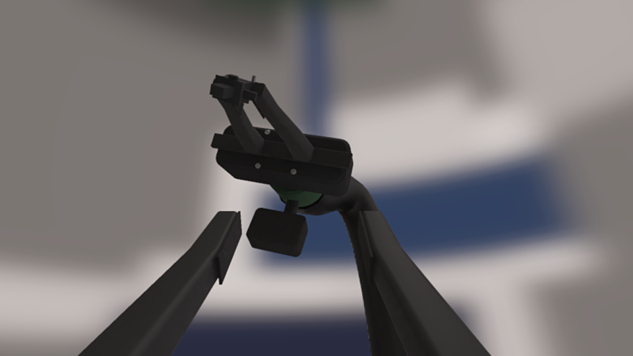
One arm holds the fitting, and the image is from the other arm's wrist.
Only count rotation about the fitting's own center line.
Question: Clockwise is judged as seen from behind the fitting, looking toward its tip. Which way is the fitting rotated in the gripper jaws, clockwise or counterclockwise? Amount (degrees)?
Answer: counterclockwise, 10°
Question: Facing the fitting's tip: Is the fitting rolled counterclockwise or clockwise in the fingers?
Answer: clockwise
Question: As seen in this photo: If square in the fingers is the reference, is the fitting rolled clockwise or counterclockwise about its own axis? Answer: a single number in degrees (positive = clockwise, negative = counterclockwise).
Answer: 10
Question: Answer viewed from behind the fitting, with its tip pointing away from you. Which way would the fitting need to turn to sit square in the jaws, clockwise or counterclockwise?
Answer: clockwise
